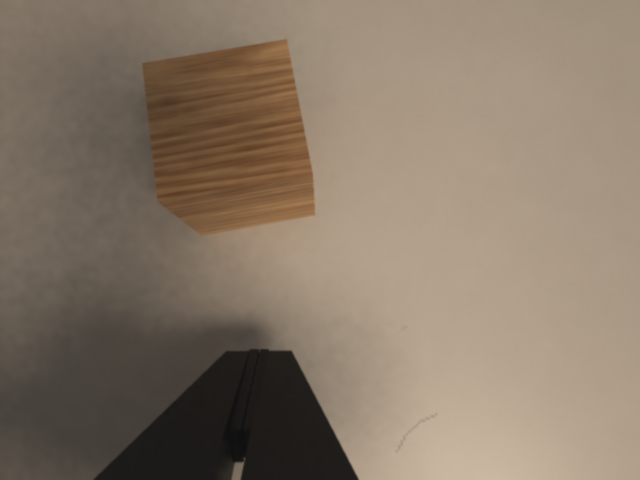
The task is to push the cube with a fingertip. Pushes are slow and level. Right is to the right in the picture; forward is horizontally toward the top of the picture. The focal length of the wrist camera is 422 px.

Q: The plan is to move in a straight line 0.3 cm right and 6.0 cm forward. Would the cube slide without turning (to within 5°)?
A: No.

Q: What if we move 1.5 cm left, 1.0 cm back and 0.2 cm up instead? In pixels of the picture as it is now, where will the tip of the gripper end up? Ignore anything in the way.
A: (197, 406)

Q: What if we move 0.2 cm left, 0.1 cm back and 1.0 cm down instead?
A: (259, 362)
